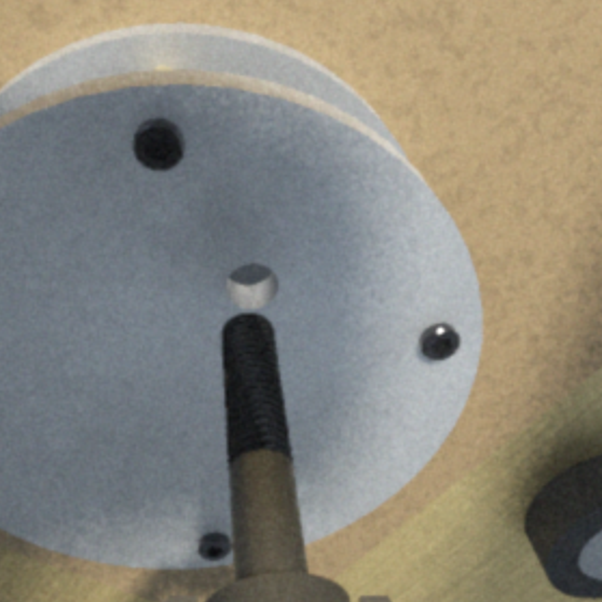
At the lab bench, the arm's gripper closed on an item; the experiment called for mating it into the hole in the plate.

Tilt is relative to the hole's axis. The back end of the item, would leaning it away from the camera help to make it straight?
No
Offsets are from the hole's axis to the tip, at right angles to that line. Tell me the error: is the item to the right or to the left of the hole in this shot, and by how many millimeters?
To the left, 1.7 millimeters
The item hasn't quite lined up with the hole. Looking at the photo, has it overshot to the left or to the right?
It has overshot to the left.
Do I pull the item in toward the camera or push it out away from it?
Pull it in toward the camera, 1.3 mm.
